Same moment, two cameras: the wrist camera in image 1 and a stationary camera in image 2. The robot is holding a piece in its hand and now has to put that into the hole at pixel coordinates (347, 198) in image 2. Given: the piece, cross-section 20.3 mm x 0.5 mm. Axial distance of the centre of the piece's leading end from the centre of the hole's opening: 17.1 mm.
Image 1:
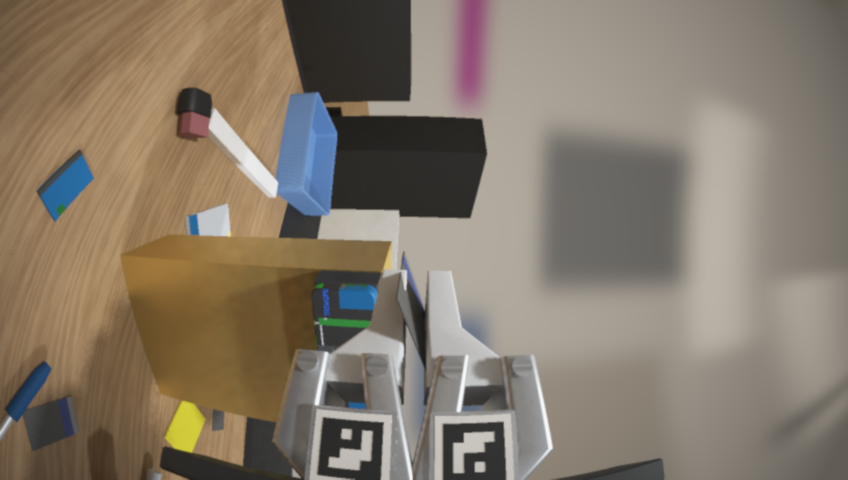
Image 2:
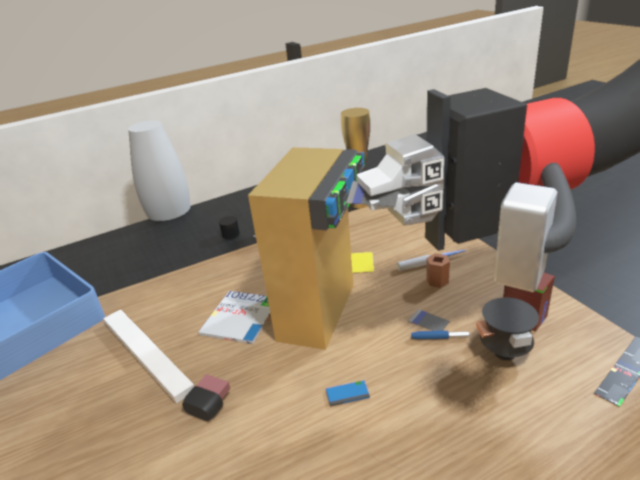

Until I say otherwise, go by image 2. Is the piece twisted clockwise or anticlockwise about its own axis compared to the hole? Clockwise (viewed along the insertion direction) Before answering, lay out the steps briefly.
Across its tip, its midline runs from (346, 202) to (353, 181)
Matched to the hole, that would run from (346, 198) to (353, 185)
So it's rolled about 20° anticlockwise
Answer: anticlockwise
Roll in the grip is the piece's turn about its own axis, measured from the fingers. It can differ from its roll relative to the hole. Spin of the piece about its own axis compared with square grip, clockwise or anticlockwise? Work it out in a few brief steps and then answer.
Across its tip, its midline runs from (346, 202) to (353, 181)
Square in the fingers, that would run from (346, 198) to (353, 185)
So it's rolled about 20° anticlockwise
Answer: anticlockwise
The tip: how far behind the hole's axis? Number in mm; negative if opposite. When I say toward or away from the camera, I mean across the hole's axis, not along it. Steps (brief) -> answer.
Image 2: tip at (349, 192), hole at (347, 198)
Image 1: tip at (414, 281), hole at (337, 369)
Let g be the gap along the axis, d the offset away from image 2's camera, and s the offset downward in image 2
s ≈ -4.8 mm
In image 2 it looks 1.2 mm out along the axis: 0.96 g + 0.27 d = 1.2
In image 1 it looks -33.0 mm out along the axis: 0.63 g + 0.77 d - 0.11 s = -33.0
Solving: g = 17.5 mm, d = -57.9 mm
Answer: -57.9
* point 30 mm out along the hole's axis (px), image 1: (320, 418)
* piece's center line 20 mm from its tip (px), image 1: (413, 310)
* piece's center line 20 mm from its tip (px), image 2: (378, 193)
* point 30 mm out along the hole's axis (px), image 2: (384, 200)
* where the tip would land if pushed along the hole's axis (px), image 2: (326, 190)
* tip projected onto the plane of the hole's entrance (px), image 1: (415, 263)
